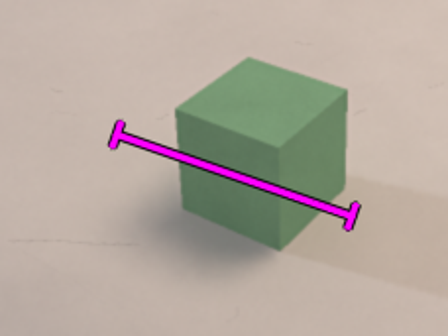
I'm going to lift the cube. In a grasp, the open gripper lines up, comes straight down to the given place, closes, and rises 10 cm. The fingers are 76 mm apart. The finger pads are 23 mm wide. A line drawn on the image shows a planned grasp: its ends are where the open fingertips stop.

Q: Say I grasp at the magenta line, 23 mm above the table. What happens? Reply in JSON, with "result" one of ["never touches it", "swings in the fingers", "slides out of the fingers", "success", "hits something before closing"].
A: {"result": "success"}
